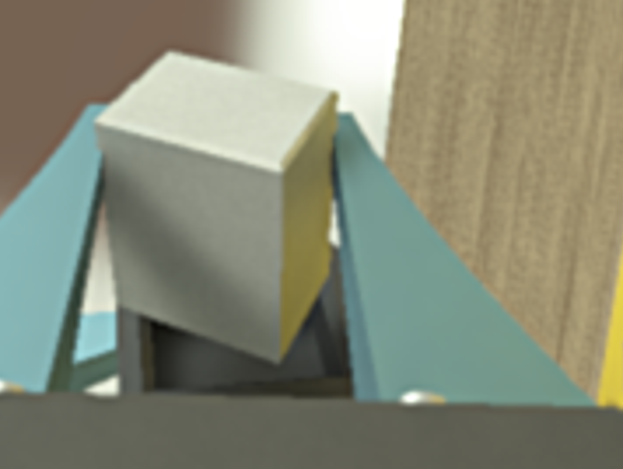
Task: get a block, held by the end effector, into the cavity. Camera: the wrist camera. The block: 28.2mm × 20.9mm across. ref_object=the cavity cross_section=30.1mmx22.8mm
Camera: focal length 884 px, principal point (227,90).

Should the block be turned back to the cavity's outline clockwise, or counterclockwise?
counterclockwise

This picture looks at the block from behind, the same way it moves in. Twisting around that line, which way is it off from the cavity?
Clockwise.

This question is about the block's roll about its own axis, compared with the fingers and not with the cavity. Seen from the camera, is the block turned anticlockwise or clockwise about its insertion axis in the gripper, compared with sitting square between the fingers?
Clockwise

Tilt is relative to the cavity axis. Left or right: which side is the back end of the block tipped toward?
Left

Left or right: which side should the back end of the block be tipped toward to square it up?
Right

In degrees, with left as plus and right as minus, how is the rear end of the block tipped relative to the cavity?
+3°

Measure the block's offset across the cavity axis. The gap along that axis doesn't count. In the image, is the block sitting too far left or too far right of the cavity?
Left

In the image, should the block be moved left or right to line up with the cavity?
Right

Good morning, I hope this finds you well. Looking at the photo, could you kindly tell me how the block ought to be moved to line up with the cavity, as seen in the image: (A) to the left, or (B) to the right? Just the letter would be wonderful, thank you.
B
